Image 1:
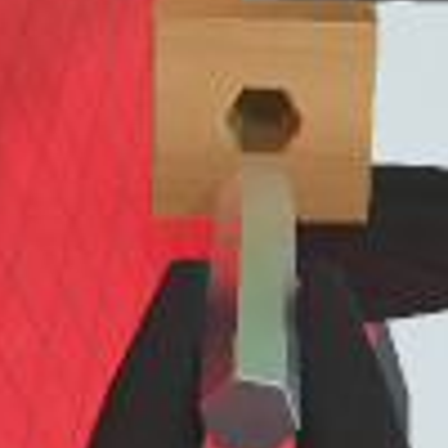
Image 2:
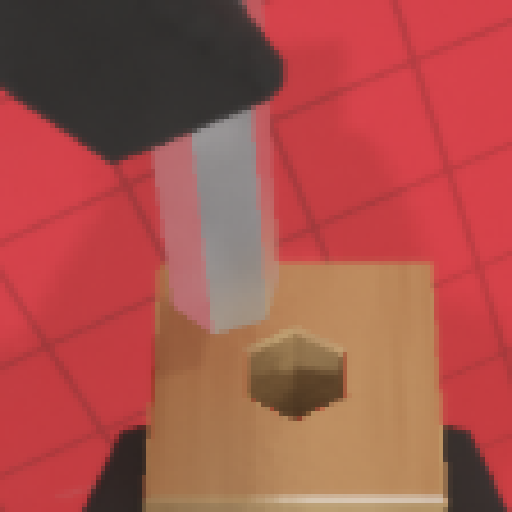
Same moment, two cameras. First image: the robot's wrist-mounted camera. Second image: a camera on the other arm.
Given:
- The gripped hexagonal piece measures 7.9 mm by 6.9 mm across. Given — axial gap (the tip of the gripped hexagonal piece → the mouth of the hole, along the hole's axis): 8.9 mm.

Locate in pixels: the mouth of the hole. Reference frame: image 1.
(261, 122)

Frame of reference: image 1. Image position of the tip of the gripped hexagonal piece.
(256, 197)

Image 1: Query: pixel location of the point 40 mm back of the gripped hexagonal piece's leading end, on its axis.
(250, 400)

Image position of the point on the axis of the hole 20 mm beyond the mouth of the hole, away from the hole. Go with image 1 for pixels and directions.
(261, 191)

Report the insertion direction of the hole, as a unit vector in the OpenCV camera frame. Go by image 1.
[-0.02, -0.47, 0.88]

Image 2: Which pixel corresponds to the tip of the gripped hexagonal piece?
(226, 293)

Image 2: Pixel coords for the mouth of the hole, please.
(295, 372)

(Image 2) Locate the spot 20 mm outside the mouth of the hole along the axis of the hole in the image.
(295, 189)

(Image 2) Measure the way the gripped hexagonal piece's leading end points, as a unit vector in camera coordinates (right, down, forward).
[0.03, 0.54, 0.84]

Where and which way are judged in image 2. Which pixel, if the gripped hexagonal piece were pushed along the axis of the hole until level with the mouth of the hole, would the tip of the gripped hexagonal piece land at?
(230, 369)

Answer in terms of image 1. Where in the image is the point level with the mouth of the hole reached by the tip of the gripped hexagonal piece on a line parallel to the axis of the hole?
(256, 167)

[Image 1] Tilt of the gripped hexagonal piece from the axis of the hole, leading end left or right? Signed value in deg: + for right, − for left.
0

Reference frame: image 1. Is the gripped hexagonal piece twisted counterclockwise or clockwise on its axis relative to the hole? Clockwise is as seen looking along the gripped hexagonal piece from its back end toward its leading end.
Clockwise

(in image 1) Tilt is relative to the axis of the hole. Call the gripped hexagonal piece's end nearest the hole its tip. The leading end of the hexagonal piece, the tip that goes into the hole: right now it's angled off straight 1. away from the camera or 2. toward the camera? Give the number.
2

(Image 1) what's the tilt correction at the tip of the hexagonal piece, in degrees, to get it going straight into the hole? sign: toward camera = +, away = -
-2°

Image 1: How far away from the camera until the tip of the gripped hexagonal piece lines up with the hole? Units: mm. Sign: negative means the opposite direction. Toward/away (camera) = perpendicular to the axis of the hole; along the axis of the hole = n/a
-5

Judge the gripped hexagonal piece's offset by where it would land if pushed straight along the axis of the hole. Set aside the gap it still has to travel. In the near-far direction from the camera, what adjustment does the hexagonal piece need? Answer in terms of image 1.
Move it nearer the camera.

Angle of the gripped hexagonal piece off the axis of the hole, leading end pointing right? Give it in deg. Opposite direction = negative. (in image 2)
2

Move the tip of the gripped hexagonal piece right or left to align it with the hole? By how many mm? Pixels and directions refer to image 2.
Right, 5 mm

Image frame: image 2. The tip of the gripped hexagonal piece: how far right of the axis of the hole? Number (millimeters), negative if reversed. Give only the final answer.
-5
